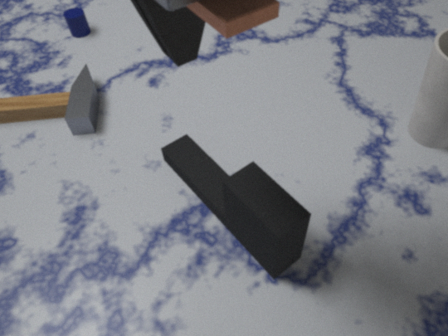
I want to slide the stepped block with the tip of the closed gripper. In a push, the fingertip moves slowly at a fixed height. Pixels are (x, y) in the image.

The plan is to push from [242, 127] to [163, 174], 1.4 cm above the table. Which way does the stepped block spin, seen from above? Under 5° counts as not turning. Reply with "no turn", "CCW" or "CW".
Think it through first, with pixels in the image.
In the image, it goes mostly left.
The center of mass is at [244, 207]. Projected to the push's height, it's at [244, 214].
The push's line passes above the center of mass.
Pushing left, above the center of mass, turns it counterclockwise.
Answer: CCW
